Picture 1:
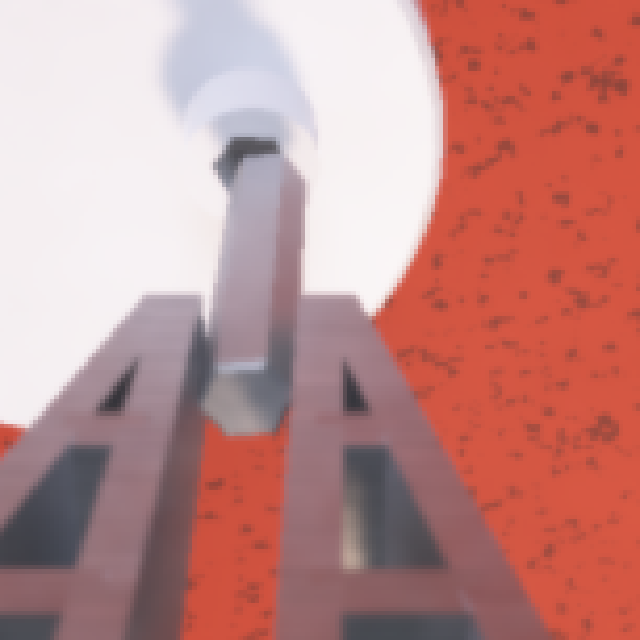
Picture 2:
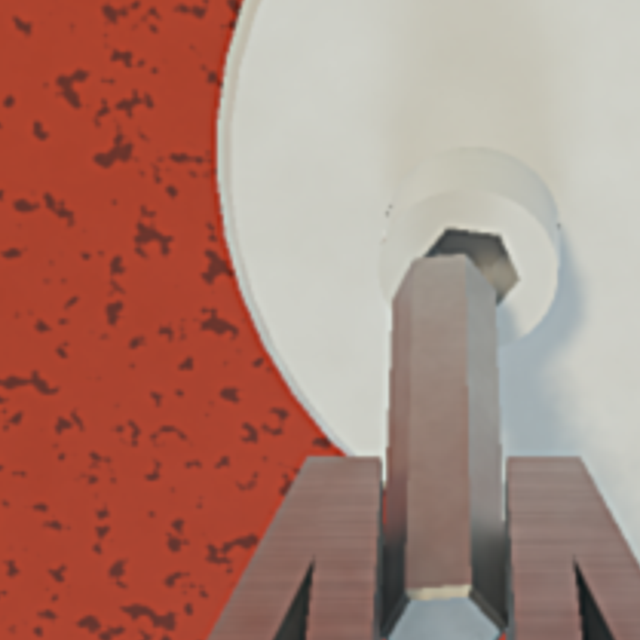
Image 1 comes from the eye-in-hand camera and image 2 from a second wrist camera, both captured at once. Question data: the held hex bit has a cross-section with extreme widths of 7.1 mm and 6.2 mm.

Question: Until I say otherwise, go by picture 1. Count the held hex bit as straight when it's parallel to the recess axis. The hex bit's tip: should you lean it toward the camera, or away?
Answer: toward
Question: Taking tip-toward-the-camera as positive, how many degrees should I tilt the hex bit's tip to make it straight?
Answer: 6 degrees
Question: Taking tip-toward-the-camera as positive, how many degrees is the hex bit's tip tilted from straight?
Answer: -6 degrees
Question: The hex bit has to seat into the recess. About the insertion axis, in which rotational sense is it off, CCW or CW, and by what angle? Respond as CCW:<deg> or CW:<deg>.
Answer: CCW:12
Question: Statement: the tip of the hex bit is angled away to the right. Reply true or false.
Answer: true
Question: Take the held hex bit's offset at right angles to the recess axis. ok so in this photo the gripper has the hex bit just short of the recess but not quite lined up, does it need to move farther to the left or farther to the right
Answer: farther to the left
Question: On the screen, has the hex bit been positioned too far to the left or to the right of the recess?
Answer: It has been positioned too far to the right.
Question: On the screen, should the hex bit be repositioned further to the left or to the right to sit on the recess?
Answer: It should be repositioned further to the left.
